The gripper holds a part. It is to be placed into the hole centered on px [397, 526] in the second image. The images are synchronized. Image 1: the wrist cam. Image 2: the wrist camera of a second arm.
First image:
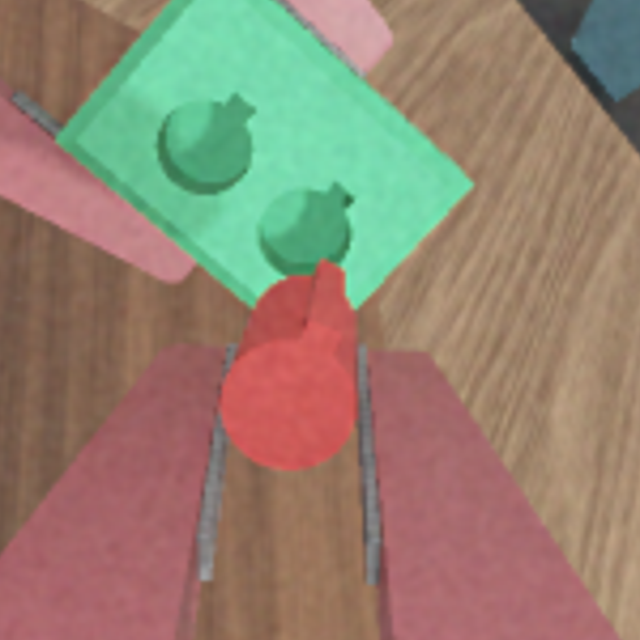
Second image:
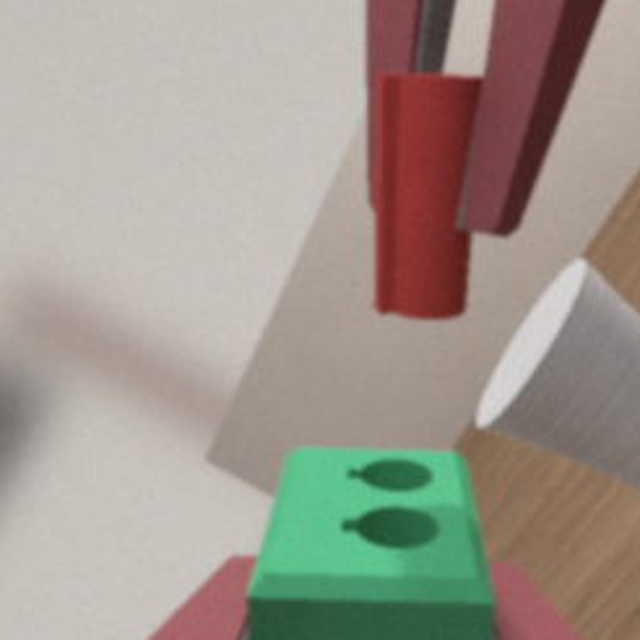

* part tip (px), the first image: (303,327)
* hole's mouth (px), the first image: (204,148)
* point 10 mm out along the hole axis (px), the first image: (197,158)
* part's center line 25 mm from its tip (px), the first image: (291,390)
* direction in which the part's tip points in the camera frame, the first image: [0.03, -0.24, 0.97]
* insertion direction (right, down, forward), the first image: [0.00, -0.29, 0.96]
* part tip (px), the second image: (426,308)
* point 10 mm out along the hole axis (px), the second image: (399,464)
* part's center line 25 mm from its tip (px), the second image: (436,119)
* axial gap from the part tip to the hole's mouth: 27 mm
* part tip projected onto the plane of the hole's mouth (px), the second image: (417,466)
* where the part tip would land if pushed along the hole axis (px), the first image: (305,272)
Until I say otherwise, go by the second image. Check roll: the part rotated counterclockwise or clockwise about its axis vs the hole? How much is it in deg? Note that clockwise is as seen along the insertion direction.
counterclockwise, 17°
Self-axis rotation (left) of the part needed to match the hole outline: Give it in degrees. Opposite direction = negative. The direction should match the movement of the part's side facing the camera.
17
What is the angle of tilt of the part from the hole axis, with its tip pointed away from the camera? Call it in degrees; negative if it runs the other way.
3
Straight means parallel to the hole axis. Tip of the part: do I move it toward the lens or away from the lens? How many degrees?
Toward the lens, 3°
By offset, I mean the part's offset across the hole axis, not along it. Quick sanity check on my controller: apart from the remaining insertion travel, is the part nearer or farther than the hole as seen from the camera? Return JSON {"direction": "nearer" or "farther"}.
{"direction": "farther"}
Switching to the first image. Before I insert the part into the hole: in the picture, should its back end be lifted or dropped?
Dropped
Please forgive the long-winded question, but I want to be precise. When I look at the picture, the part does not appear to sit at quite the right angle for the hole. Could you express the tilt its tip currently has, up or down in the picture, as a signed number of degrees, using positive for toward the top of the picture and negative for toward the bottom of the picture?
-2°
